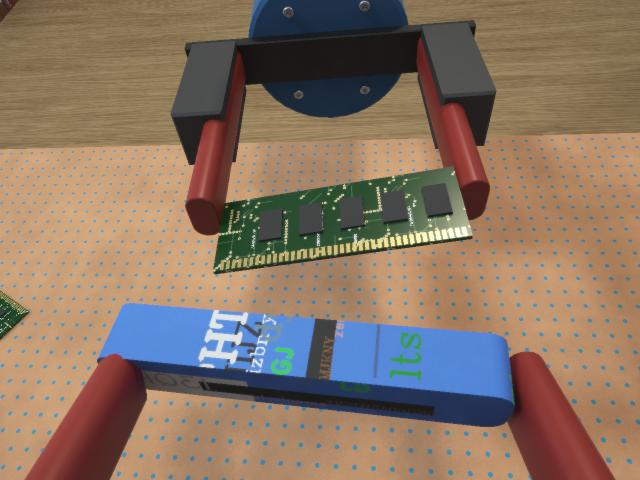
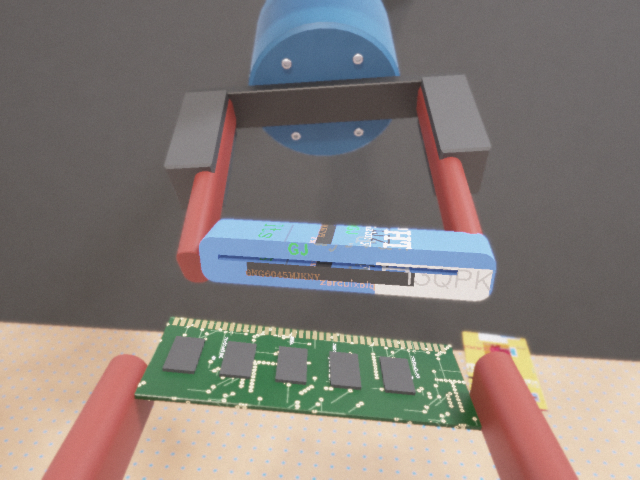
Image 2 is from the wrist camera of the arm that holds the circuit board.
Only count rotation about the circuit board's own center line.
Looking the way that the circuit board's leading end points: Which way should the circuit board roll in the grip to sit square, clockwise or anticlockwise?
Anticlockwise
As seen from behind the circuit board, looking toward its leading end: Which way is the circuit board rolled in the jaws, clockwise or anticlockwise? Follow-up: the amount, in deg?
8° clockwise
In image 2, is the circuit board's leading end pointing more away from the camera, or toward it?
Away
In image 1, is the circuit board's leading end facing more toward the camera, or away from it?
Toward
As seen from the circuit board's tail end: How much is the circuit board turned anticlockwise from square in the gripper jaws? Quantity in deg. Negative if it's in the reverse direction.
-8
